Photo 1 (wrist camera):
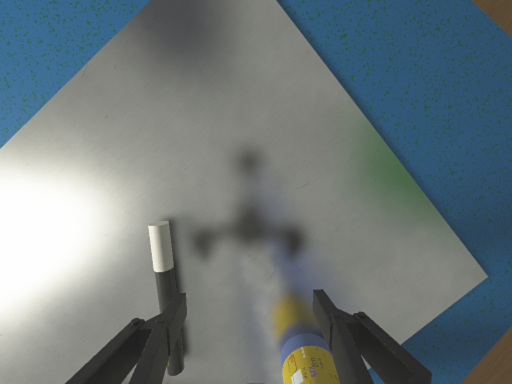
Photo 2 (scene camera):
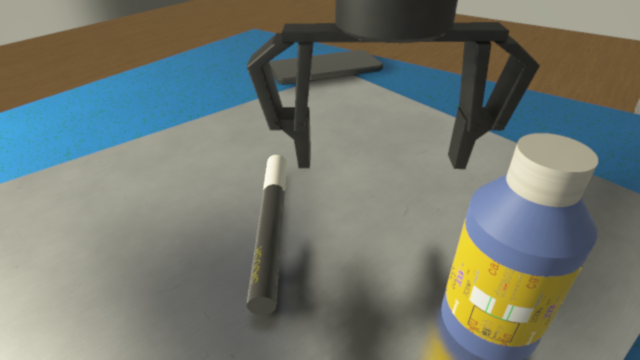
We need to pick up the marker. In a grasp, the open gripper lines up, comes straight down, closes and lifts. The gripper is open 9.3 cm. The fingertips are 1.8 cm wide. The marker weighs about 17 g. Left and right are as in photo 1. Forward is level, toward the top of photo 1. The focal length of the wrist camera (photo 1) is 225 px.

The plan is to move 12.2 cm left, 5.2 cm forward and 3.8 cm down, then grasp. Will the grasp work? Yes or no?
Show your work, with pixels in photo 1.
Open fingertips: (51, 221) and (162, 220)
Their height above the table: 0.6 cm
Way in: a finger hits the marker at (158, 232).
Answer: No

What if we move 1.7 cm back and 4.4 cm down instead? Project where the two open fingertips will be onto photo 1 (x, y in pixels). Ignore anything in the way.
(200, 290) and (299, 288)
